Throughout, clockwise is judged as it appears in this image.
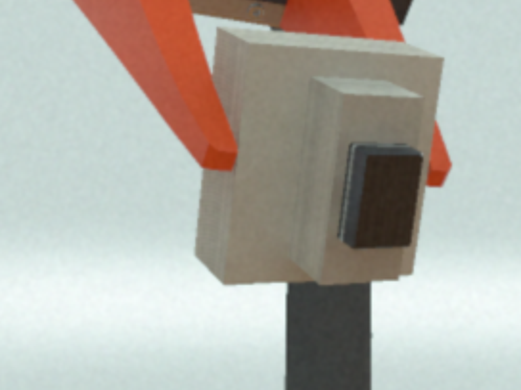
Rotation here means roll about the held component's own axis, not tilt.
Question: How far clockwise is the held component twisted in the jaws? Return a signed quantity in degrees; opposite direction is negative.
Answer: -4
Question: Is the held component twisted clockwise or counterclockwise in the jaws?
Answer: counterclockwise
